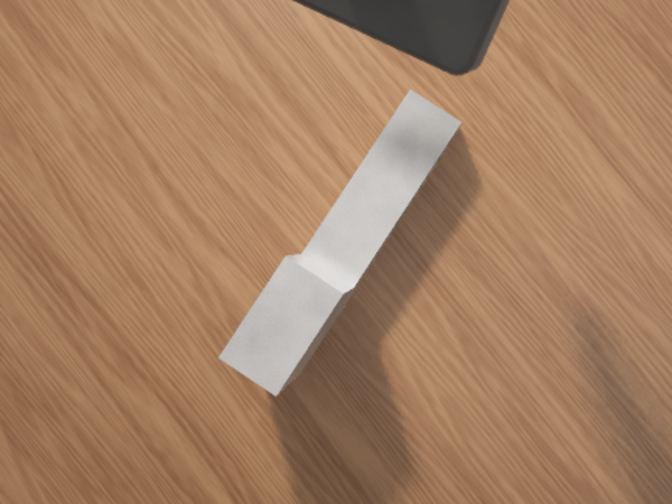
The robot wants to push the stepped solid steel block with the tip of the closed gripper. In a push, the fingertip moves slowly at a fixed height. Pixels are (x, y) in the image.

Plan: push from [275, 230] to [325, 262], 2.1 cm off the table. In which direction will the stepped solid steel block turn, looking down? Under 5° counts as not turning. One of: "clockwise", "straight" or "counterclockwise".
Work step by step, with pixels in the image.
In the image, it goes mostly right.
The center of mass is at [331, 265].
The push's line passes through the center of mass.
Pushing right, through the center of mass, slides it with almost no turn.
Answer: straight
